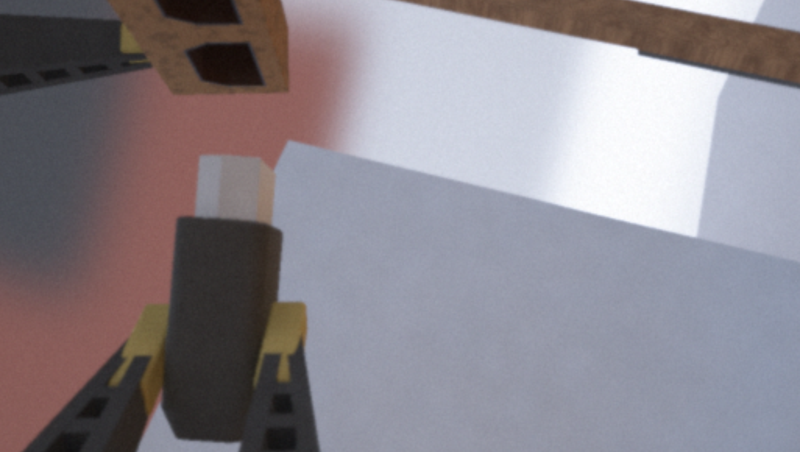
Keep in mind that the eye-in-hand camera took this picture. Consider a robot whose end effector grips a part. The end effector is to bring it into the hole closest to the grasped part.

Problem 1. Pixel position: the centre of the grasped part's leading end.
(238, 163)
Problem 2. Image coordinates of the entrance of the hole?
(225, 65)
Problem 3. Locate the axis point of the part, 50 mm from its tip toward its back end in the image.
(218, 417)
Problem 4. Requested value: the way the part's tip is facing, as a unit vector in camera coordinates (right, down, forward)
[0.08, -1.00, 0.02]
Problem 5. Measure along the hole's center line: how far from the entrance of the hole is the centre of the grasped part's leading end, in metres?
0.022 m
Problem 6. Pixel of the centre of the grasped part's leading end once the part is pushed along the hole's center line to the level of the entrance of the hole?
(238, 58)
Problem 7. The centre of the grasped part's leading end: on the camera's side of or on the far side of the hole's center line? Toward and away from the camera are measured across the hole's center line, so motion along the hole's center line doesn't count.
camera's side
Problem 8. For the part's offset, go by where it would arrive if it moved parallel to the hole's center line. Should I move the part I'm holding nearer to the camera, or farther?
I should move it farther.
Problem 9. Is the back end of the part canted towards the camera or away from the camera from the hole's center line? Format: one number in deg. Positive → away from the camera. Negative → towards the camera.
9
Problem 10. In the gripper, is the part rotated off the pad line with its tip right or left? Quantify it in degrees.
right, 5°
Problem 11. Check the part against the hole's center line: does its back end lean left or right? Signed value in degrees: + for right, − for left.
-5
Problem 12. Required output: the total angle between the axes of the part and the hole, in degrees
11°
